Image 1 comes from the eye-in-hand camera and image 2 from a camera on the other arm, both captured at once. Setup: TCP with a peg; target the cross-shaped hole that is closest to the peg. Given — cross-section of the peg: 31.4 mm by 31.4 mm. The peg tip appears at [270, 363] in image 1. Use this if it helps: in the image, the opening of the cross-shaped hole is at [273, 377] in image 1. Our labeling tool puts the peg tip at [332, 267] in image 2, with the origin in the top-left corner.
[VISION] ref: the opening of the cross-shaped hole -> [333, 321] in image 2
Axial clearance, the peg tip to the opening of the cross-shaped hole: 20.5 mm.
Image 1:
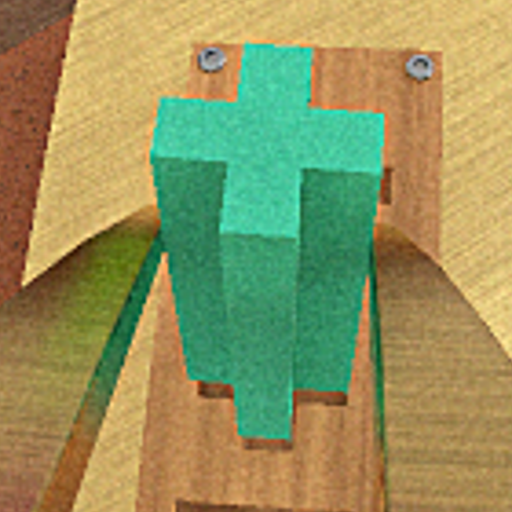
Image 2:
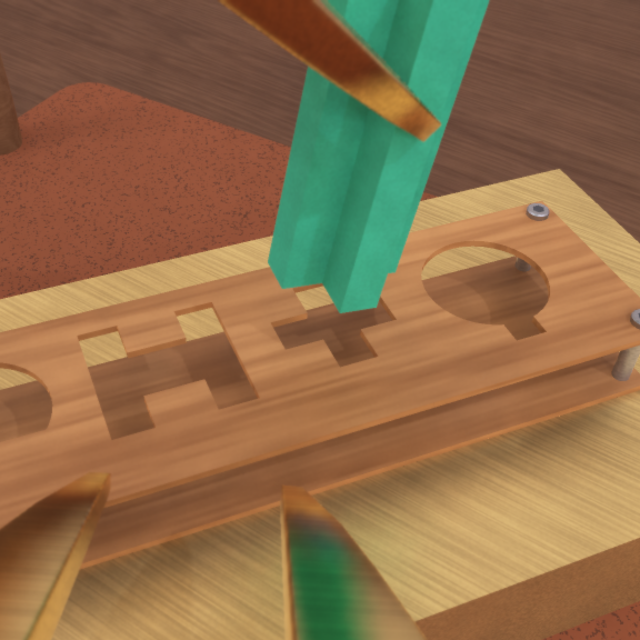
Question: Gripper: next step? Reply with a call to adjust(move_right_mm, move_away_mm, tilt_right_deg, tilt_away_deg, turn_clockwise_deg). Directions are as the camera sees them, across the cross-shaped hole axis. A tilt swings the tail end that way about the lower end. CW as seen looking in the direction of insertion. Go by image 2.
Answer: adjust(1.5, 2.1, -9, 0, 0)
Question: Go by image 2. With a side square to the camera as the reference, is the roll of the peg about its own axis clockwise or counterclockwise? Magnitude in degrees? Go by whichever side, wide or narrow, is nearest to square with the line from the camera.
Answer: 34° counterclockwise
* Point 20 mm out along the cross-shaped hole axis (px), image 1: [265, 352]
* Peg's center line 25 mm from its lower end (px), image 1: [269, 310]
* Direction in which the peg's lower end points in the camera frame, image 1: [-0.07, 0.63, 0.77]
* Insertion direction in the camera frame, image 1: [0.00, 0.53, 0.85]
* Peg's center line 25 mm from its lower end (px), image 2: [354, 186]
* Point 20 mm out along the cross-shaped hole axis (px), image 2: [338, 263]
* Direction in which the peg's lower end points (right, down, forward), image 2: [-0.16, 0.69, 0.70]
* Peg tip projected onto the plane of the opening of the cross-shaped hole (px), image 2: [327, 326]
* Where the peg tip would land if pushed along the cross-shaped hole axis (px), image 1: [278, 388]
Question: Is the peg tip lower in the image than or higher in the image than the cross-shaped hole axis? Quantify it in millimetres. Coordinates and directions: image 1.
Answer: 2.4 mm lower
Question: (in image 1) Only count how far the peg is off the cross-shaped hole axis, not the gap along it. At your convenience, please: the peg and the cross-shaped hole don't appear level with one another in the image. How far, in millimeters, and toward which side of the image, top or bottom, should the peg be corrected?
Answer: Toward the top, 2.4 mm
